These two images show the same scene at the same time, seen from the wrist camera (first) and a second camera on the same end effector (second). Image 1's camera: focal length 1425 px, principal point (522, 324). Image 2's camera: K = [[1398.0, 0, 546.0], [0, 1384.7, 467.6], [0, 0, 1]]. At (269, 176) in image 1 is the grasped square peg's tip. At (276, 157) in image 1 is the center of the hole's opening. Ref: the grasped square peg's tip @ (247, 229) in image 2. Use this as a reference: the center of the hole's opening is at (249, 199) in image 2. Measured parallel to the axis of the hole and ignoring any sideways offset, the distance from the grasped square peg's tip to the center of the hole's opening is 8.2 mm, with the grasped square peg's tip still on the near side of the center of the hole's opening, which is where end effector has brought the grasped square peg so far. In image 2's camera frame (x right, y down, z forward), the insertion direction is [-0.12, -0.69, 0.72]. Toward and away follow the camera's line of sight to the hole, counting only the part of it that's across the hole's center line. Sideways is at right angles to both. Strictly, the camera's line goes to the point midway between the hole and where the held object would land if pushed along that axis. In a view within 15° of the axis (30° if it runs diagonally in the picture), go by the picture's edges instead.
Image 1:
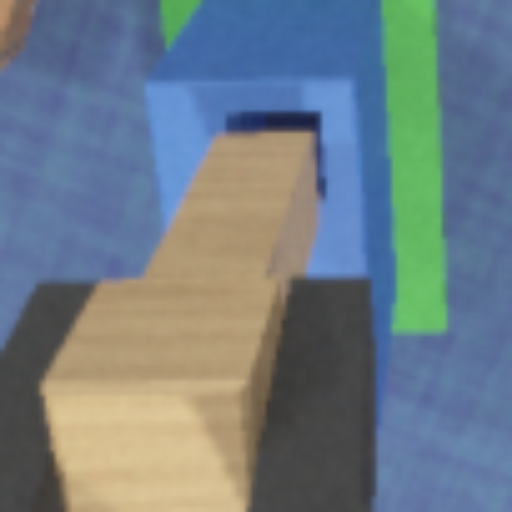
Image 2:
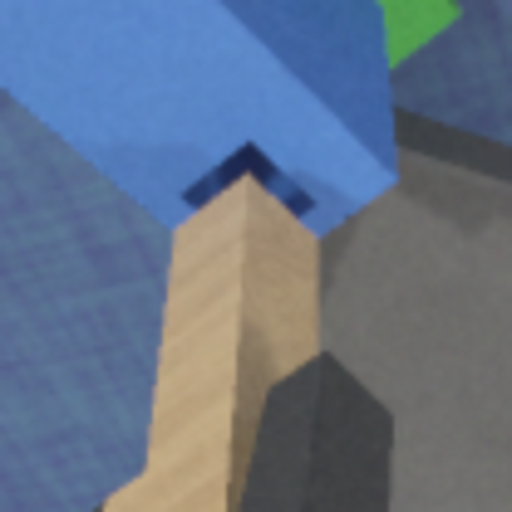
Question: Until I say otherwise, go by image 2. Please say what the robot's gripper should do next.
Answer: It's lined up and straight, so slide it straight in.
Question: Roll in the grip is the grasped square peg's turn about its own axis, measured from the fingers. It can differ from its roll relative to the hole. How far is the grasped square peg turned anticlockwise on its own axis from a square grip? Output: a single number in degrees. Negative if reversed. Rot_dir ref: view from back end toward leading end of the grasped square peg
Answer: 0
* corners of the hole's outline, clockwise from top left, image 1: (224, 113), (319, 111), (326, 201), (234, 202)
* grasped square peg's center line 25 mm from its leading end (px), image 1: (244, 241)
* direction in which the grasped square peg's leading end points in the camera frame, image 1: [-0.02, -0.45, 0.89]
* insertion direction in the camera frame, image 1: [-0.02, -0.45, 0.89]
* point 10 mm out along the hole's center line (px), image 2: (246, 236)
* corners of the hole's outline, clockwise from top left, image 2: (178, 195), (249, 139), (318, 204), (248, 256)
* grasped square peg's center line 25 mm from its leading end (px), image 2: (241, 330)
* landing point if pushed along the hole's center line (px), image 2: (248, 200)
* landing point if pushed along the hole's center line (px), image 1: (276, 157)
